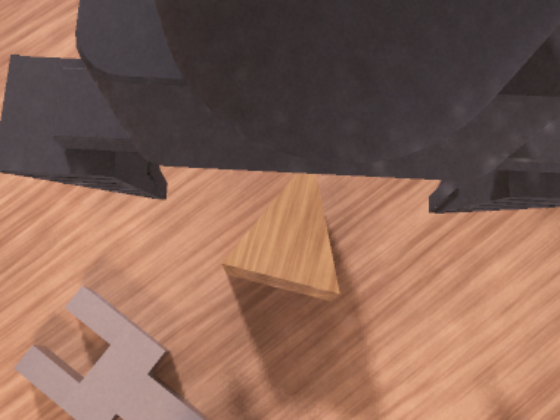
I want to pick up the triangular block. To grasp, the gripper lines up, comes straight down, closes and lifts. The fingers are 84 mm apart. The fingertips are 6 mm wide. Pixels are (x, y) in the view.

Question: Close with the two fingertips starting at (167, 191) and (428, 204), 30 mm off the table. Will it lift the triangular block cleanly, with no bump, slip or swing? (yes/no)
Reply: no
